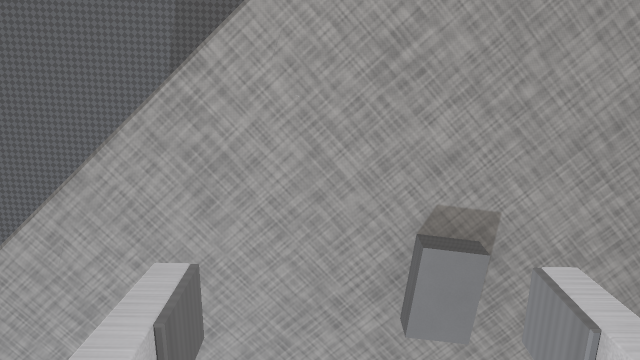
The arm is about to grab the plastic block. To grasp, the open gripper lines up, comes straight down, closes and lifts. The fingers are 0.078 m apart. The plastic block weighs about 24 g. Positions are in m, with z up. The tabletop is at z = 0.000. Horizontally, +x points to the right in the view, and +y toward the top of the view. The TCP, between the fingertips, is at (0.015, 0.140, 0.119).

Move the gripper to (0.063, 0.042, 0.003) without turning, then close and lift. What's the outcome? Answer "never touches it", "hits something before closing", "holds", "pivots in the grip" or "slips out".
never touches it

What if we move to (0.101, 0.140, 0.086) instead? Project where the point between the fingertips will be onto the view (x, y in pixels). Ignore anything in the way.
(633, 246)
